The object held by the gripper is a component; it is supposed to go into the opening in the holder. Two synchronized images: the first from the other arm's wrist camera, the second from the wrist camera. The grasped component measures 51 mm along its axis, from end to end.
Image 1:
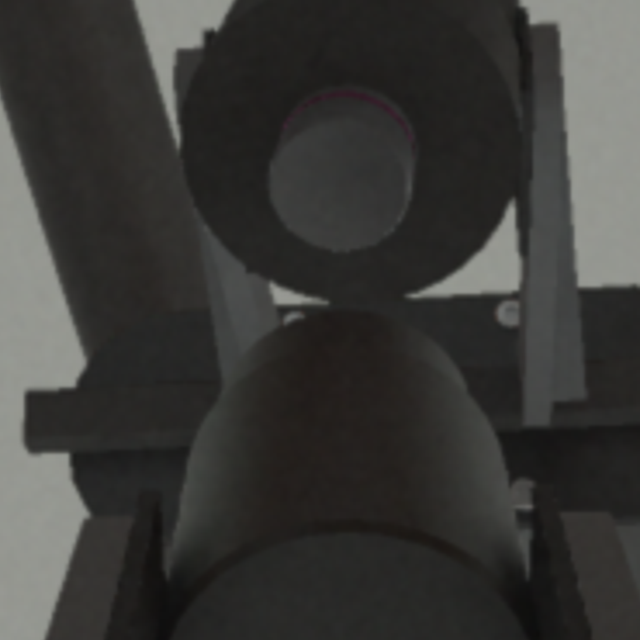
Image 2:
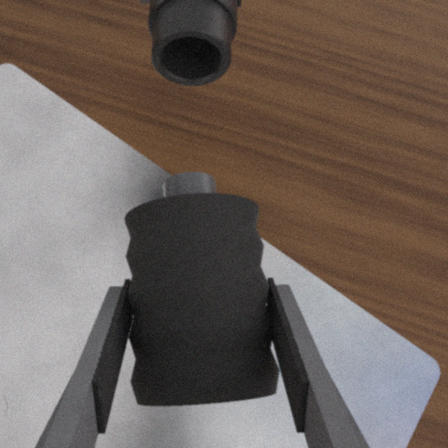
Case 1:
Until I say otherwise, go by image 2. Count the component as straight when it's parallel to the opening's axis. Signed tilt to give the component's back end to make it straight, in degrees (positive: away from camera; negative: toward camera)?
-5°
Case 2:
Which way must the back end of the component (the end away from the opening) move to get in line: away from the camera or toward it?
Toward it
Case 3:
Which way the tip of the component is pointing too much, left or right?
It points too much to the left.
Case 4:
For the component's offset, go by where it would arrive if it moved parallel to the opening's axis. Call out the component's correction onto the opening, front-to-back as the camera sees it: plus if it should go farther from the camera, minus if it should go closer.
-10.8 mm
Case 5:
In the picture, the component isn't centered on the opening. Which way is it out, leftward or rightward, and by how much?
Rightward, 0.9 mm
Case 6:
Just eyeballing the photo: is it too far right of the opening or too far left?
It's too far right.
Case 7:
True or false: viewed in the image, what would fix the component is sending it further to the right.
False
